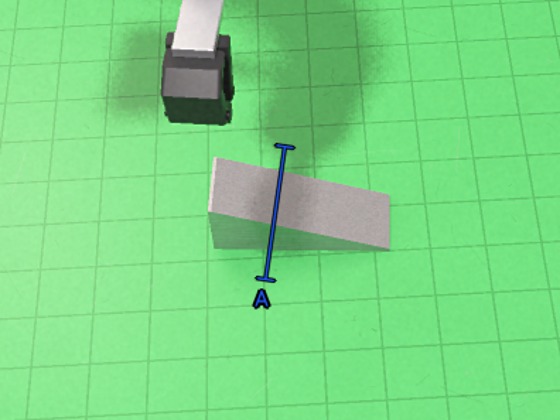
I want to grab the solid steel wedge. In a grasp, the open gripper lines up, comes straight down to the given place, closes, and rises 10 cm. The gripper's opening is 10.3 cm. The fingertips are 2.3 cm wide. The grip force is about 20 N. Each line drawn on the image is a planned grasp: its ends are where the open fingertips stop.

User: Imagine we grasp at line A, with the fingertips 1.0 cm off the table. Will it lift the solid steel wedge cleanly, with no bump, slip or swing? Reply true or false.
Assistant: true
